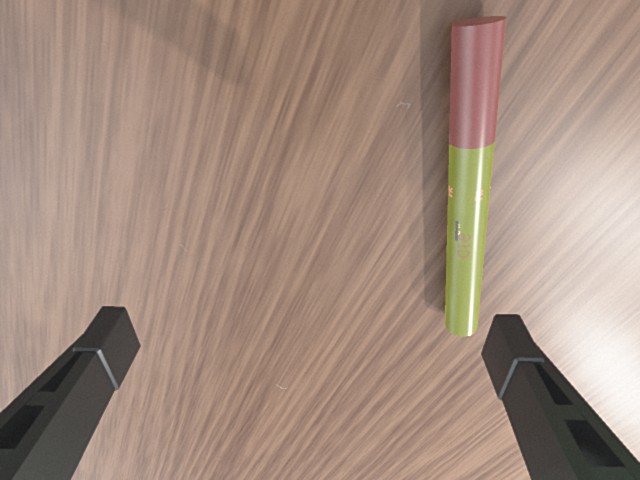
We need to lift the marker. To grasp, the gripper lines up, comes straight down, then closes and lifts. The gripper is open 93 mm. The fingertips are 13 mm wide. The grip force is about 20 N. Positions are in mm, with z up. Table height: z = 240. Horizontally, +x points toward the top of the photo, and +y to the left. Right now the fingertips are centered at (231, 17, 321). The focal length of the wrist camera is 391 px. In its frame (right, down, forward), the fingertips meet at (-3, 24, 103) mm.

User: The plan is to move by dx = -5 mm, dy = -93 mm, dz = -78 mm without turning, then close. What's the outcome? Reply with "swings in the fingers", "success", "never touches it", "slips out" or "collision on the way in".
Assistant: success
